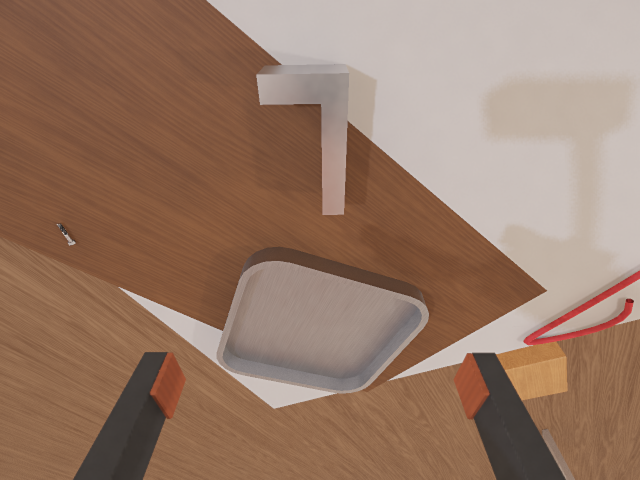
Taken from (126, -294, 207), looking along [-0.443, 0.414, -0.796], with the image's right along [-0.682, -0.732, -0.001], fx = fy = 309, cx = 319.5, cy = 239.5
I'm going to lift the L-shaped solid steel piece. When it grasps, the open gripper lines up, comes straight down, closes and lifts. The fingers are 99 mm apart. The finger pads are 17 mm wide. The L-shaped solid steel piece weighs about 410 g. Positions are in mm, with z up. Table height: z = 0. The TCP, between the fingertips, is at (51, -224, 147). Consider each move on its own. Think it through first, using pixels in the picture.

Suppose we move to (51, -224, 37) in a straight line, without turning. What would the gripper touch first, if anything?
Path of the gripper's tip: (319, 366) to (320, 205)
Height above the table: 147 mm to 37 mm
Nothing is in the way.
Answer: Nothing

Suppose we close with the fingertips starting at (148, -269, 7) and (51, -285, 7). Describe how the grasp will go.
Open fingertips: (255, 5) and (390, 125)
Their height above the table: 7 mm
Way in: clear.
The fingers overlap it by 23 mm from their tips.
They meet a corner or a slope.
That's too steep for friction to hold.
Answer: It slips out as the fingers close.
